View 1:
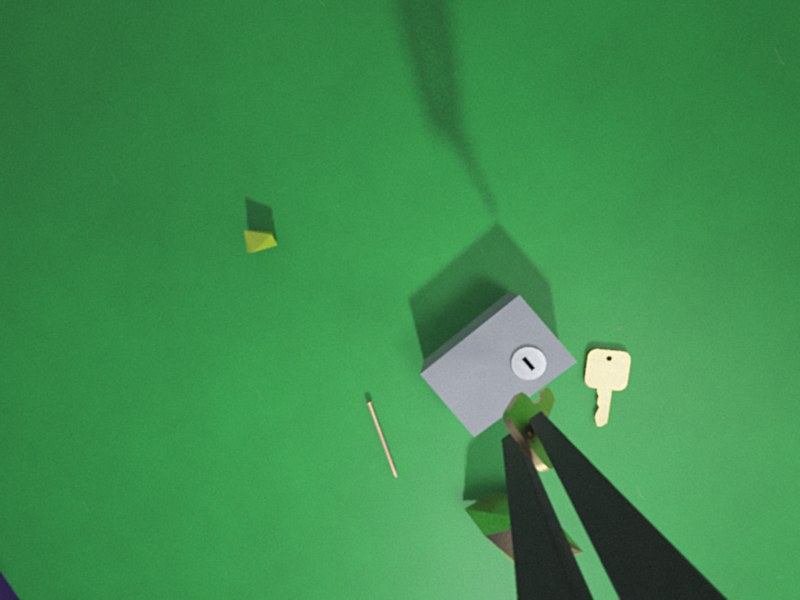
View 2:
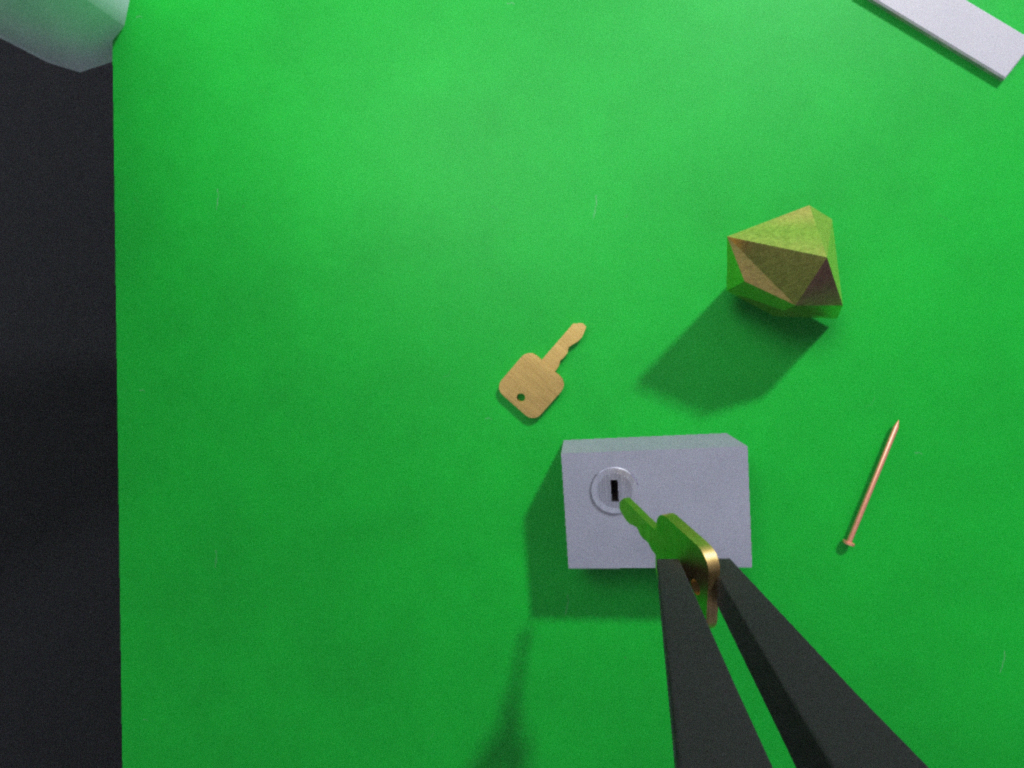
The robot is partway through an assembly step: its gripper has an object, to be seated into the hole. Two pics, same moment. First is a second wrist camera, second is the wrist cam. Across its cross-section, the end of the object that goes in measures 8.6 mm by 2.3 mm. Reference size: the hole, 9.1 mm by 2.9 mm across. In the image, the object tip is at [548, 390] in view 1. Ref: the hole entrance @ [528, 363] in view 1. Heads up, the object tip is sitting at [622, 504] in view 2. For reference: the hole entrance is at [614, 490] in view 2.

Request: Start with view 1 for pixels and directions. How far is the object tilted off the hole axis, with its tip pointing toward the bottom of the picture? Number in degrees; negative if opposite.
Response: -6

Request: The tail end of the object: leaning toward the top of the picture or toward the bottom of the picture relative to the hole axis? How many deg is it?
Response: 6 deg down

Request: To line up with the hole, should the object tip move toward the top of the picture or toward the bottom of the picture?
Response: up

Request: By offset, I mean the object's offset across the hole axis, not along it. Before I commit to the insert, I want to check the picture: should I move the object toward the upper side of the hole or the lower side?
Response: Move it toward the upper side in the picture.
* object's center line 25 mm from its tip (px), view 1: [538, 414]
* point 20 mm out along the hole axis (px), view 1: [537, 374]
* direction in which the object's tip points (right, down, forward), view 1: [0.52, -0.19, 0.83]
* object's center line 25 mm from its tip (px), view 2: [660, 543]
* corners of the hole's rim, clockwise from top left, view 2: [610, 480], [617, 479], [618, 501], [611, 501]
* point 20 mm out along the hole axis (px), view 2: [618, 506]
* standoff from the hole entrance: 31.6 mm
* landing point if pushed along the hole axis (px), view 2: [616, 480]
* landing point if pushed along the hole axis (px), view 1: [532, 370]
